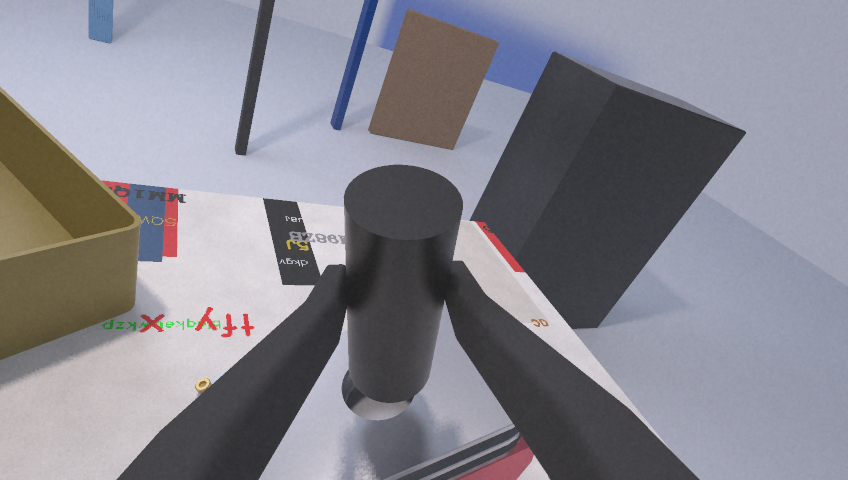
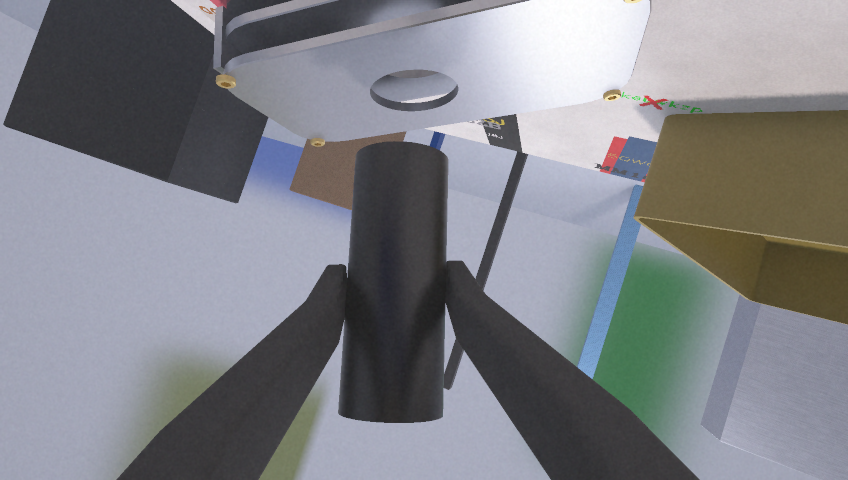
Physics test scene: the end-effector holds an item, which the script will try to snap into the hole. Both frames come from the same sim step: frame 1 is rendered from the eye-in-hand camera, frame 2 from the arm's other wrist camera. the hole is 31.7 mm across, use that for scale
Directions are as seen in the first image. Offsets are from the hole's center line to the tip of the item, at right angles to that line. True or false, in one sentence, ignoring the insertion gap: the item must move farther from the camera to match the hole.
True, it must move farther from the camera.
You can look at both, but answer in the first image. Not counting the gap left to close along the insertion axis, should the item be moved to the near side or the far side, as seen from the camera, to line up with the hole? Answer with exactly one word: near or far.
far
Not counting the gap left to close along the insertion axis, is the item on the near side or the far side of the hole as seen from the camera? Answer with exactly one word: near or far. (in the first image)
near
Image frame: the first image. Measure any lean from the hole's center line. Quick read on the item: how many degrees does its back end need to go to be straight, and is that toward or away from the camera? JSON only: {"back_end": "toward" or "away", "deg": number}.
{"back_end": "away", "deg": 3}
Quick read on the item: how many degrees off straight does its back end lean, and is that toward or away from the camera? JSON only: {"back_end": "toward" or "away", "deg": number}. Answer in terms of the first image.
{"back_end": "toward", "deg": 3}
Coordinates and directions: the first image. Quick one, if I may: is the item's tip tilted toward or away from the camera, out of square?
Away
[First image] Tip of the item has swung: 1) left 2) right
1
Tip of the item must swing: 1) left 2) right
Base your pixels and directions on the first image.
2
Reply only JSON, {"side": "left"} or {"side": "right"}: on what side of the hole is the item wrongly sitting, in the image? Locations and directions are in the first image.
{"side": "right"}
